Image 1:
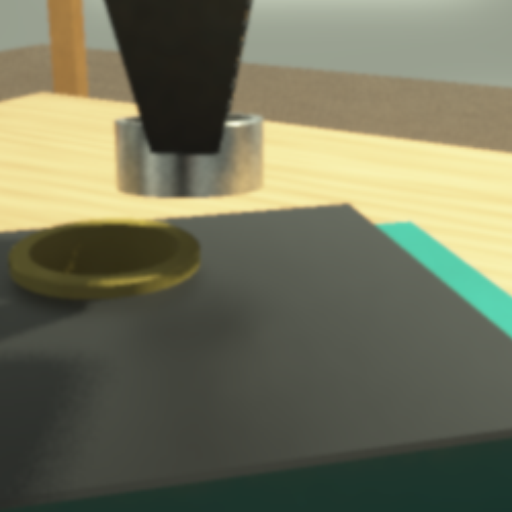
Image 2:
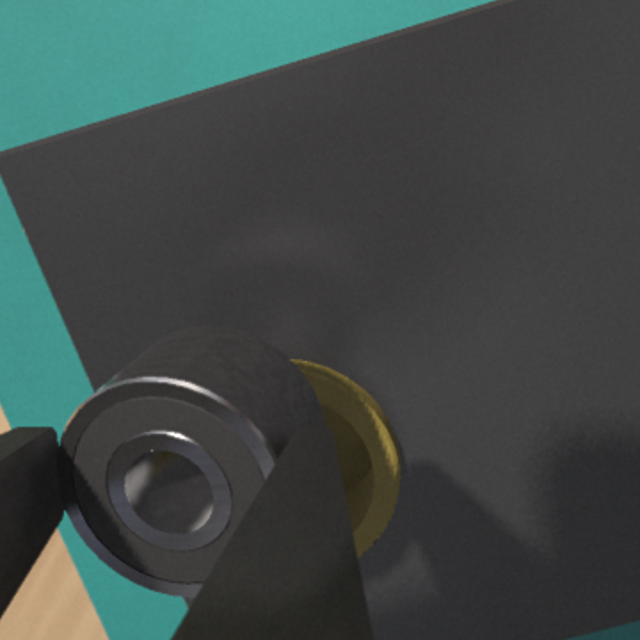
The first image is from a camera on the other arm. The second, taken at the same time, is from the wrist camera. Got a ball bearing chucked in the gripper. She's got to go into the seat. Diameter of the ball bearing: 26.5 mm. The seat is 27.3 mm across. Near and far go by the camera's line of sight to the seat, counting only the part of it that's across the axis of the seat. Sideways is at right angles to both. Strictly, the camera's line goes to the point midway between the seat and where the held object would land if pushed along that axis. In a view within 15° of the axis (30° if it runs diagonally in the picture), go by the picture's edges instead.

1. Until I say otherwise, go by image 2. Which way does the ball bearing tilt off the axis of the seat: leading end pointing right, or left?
right

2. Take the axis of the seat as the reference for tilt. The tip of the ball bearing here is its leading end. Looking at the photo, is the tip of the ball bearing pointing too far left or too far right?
It's pointing too far right.

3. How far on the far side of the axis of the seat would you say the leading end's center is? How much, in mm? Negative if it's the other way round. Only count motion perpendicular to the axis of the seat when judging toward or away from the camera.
-12.4

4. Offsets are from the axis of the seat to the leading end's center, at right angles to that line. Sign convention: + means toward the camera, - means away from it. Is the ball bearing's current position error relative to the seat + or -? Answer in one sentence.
The error is +.

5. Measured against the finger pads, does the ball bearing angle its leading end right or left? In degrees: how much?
right, 8°

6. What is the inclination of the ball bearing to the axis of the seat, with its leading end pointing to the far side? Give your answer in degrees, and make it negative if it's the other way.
-4

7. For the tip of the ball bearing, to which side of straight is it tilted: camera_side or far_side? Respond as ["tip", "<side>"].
["tip", "camera_side"]

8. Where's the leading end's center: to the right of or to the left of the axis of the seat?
left
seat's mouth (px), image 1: [105, 247]
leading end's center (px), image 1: [190, 186]
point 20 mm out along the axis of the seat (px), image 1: [98, 139]
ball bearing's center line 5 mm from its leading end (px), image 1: [189, 158]
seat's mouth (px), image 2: [279, 479]
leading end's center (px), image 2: [223, 425]
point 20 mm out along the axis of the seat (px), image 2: [233, 596]
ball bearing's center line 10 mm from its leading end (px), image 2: [179, 479]
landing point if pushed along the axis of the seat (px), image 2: [249, 380]
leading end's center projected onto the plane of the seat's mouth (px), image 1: [191, 242]
